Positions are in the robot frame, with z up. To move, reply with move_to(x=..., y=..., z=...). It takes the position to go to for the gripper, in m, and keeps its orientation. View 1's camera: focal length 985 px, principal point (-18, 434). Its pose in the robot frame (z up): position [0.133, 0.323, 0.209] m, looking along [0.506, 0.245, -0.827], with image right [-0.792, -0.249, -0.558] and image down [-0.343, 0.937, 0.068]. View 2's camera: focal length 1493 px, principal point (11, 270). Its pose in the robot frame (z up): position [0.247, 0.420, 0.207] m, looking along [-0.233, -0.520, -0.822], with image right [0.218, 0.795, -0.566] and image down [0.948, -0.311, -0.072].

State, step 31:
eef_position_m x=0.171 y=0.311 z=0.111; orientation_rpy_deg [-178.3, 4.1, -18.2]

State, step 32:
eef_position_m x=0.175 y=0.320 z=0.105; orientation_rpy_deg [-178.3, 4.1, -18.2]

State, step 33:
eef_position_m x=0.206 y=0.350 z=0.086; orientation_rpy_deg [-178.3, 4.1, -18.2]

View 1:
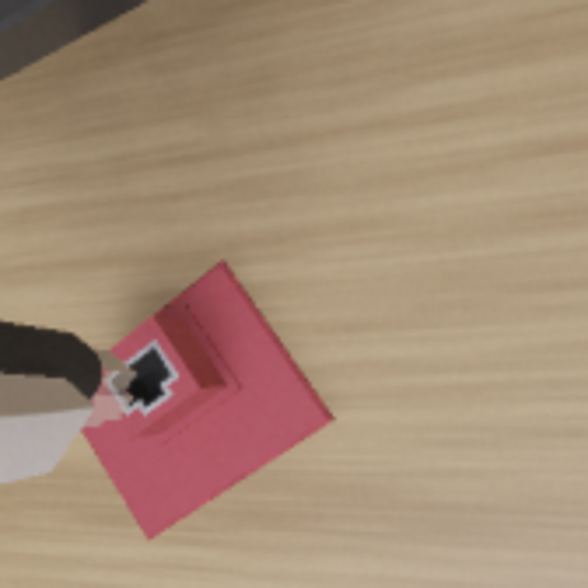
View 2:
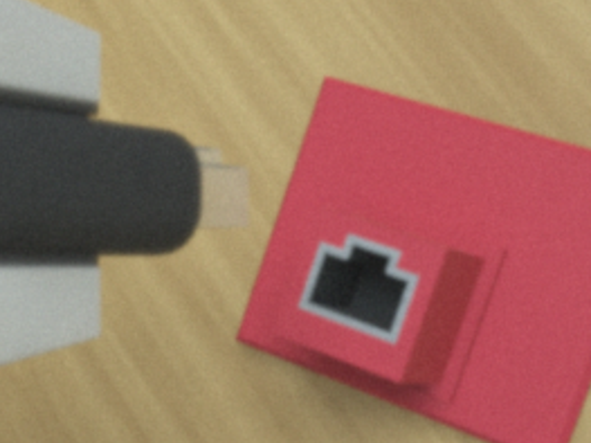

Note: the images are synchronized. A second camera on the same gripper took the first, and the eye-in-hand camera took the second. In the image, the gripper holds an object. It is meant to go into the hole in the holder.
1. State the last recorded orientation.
[-178.3, 4.1, -18.2]
